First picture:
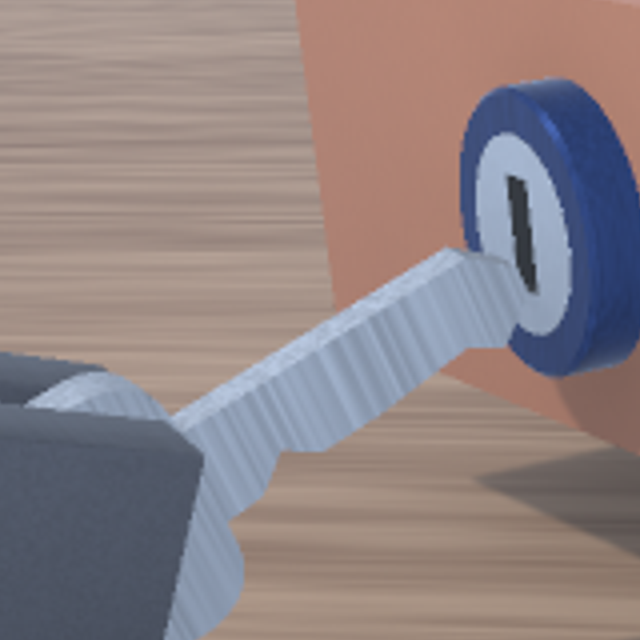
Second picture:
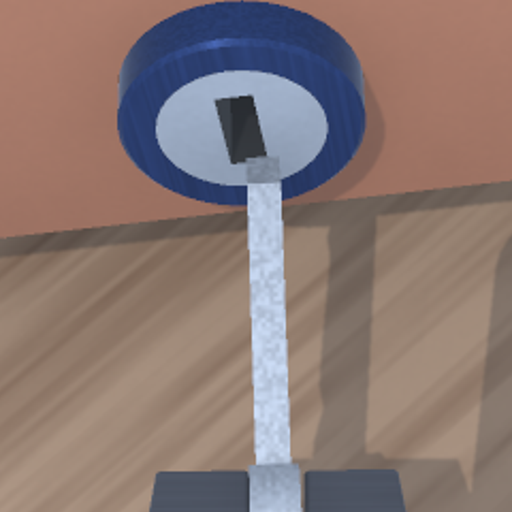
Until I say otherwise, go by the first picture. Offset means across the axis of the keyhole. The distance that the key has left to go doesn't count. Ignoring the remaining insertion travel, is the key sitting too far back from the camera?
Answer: No.

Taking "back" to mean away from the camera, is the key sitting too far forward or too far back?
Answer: too far forward

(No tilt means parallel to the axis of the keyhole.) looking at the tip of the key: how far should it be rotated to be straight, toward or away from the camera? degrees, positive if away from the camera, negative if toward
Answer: +7°

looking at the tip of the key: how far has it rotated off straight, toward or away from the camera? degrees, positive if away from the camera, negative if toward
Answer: -7°

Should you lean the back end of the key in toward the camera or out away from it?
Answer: toward

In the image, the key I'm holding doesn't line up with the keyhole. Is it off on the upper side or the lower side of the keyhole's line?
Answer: lower

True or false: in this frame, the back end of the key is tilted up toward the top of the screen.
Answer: False

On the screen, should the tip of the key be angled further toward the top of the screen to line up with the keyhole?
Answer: No
